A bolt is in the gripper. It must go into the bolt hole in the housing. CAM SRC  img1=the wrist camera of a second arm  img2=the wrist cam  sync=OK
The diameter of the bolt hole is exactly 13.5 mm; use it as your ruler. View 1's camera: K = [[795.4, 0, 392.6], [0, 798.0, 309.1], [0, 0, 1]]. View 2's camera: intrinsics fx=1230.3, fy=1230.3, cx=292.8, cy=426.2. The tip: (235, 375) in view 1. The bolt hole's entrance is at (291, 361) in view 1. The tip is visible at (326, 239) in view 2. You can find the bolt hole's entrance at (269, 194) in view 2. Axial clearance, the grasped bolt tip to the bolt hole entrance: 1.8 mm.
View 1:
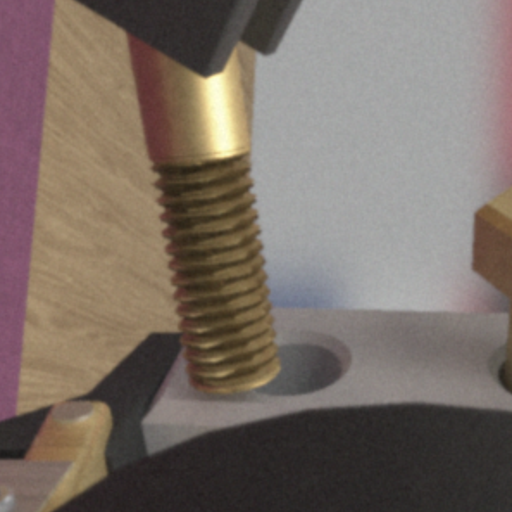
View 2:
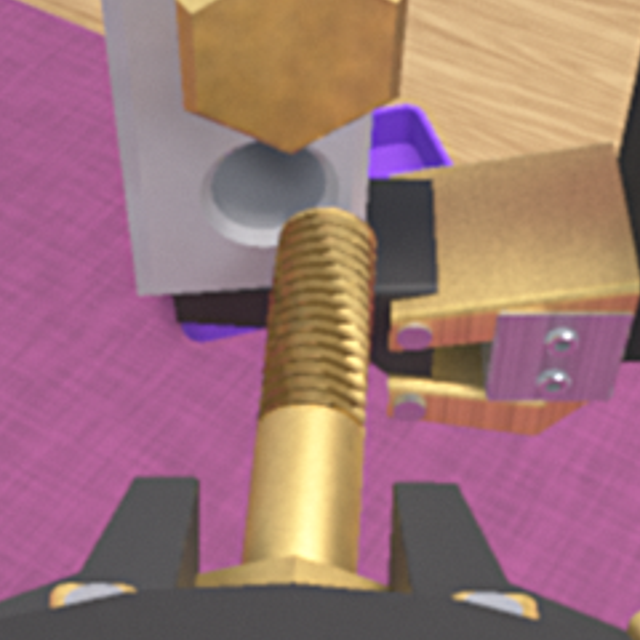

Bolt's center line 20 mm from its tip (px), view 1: (210, 221)
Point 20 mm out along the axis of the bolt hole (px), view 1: (280, 224)
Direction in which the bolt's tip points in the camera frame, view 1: [0.08, 0.94, 0.32]
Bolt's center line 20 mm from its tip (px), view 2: (315, 375)
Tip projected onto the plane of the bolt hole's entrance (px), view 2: (324, 229)
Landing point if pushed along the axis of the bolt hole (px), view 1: (236, 387)

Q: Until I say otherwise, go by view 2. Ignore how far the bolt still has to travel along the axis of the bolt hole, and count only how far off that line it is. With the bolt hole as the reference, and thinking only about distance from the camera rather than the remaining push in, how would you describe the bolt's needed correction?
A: Closer to the camera

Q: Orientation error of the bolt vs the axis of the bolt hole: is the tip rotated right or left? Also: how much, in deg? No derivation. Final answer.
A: 11° right

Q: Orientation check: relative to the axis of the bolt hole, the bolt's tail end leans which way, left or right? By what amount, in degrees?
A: 11° left

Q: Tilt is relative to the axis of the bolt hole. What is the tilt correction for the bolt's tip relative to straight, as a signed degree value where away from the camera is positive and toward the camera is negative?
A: +4°

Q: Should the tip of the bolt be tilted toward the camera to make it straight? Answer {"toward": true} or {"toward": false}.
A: {"toward": false}

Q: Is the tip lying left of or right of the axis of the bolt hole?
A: Right

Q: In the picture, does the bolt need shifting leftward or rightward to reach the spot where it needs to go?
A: It needs shifting leftward.
